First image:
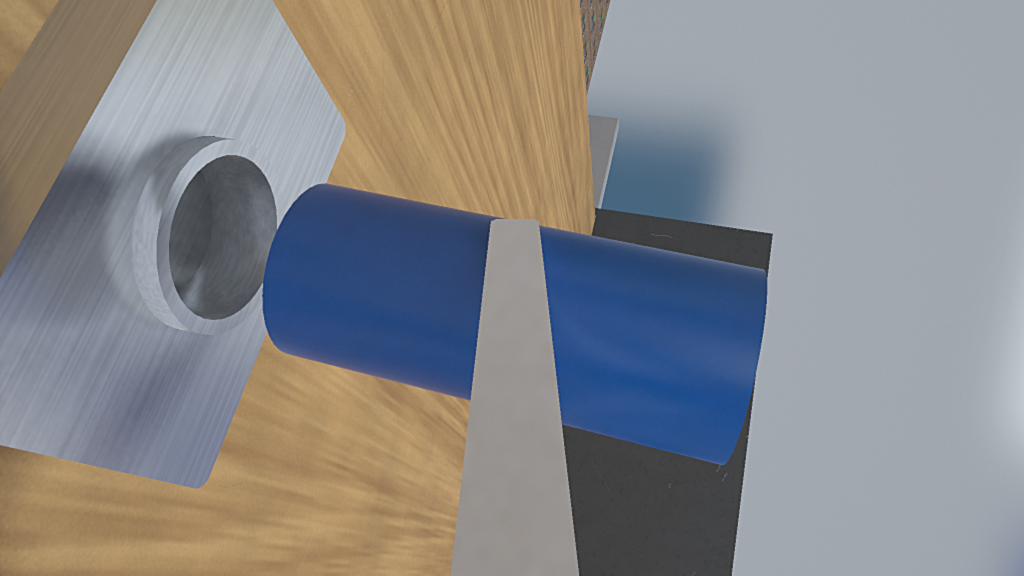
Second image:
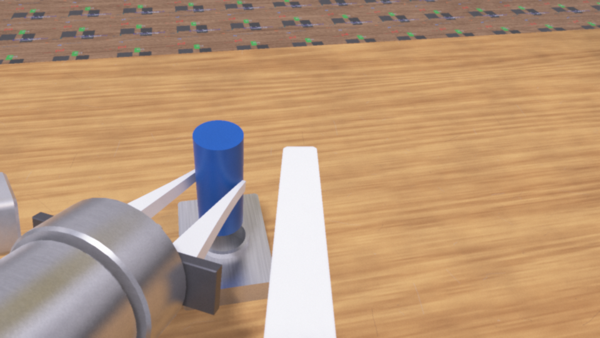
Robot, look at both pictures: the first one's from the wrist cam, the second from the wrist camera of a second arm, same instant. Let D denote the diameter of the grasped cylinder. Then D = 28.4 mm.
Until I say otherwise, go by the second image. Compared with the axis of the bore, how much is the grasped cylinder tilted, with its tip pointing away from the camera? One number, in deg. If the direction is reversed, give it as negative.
1.6
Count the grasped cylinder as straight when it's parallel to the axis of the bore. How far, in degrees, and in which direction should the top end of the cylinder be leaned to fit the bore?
2.0° to the left
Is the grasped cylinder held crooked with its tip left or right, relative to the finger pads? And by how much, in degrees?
Left, 2.5°
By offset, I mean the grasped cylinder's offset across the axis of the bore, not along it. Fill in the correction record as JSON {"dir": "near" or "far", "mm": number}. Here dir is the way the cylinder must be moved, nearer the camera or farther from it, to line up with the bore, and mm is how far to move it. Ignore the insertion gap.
{"dir": "far", "mm": 3.4}
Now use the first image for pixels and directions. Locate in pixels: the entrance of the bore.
[229, 238]
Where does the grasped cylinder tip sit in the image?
[313, 269]
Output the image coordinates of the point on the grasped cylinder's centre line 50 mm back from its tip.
[616, 337]
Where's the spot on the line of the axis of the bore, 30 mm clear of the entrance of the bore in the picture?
[388, 266]
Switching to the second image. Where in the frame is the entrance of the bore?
[224, 235]
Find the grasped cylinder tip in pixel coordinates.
[221, 219]
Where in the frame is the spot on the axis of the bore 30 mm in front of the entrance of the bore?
[221, 202]
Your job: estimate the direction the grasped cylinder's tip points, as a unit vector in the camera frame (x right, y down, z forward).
[-0.08, 0.76, 0.64]
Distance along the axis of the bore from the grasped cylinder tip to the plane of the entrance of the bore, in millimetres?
18.3 mm
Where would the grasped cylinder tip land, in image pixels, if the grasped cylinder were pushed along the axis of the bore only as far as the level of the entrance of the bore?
[222, 239]
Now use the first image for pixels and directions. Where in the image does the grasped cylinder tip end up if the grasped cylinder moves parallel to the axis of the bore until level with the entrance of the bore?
[216, 251]
